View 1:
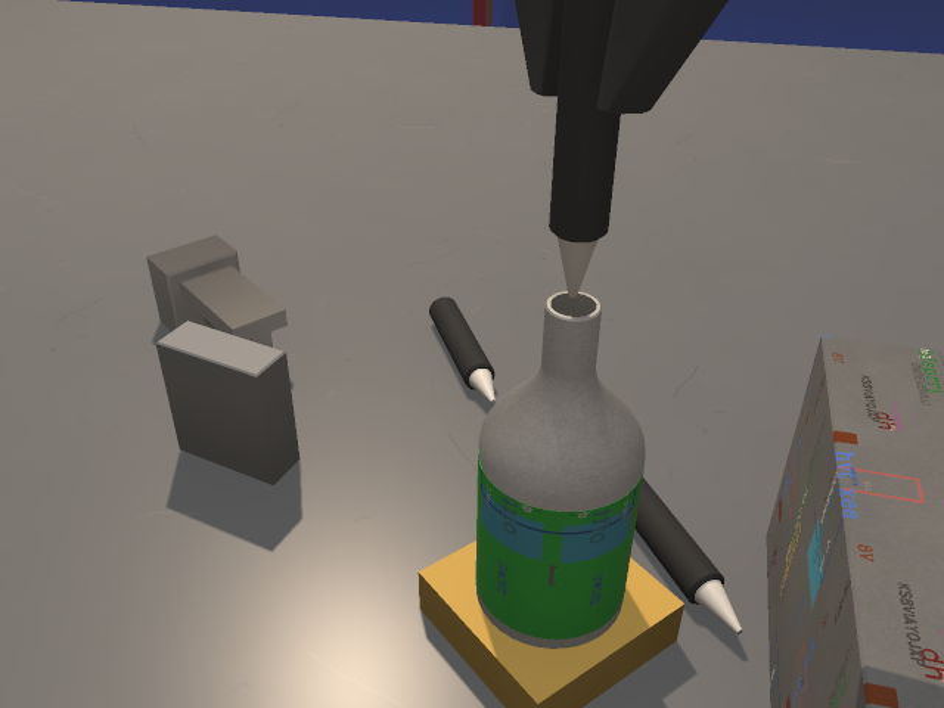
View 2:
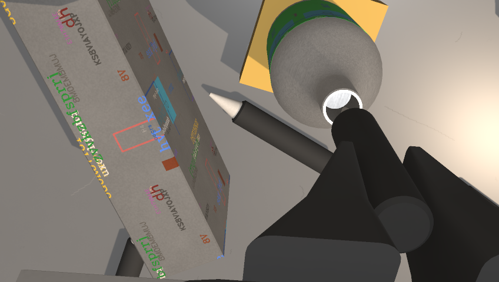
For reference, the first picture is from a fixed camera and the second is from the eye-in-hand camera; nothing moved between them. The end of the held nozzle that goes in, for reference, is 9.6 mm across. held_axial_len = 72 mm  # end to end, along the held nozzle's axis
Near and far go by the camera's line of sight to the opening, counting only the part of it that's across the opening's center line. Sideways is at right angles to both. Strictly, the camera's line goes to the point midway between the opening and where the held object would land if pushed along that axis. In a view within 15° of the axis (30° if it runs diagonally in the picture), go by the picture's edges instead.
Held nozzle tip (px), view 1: x=572, y=295
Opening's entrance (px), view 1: x=573, y=304
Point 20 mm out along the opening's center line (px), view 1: x=580, y=225
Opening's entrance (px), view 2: x=342, y=108
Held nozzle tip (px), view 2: x=344, y=110
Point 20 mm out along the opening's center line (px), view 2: x=353, y=130
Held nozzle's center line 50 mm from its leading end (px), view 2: x=378, y=179
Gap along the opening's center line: 2.4 mm
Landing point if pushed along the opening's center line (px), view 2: x=343, y=107
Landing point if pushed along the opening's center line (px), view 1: x=571, y=304

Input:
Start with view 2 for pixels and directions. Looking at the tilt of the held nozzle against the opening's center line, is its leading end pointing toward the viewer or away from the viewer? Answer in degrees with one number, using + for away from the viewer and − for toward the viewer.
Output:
0

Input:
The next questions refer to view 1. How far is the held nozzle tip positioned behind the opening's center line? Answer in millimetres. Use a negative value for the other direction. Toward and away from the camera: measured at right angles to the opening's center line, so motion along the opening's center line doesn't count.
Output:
-0.1

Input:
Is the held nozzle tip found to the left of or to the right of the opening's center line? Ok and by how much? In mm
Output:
Left, 0.4 mm

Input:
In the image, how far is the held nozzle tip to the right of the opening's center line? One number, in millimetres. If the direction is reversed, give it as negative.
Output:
-0.4
